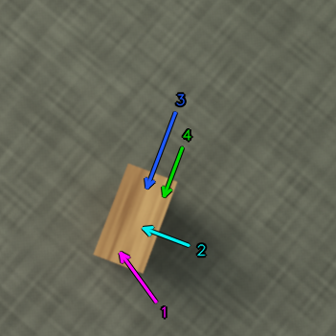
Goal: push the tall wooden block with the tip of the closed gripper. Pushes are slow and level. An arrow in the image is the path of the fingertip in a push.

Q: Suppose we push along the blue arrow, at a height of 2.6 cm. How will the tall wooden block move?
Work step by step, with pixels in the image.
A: The push goes from (175, 112) to (147, 187).
In the image, it goes mostly down.
The center of mass is at (134, 221).
The push's line passes through the center of mass.
Pushing down, through the center of mass, slides it with almost no turn.
Answer: It slides along with almost no turn.
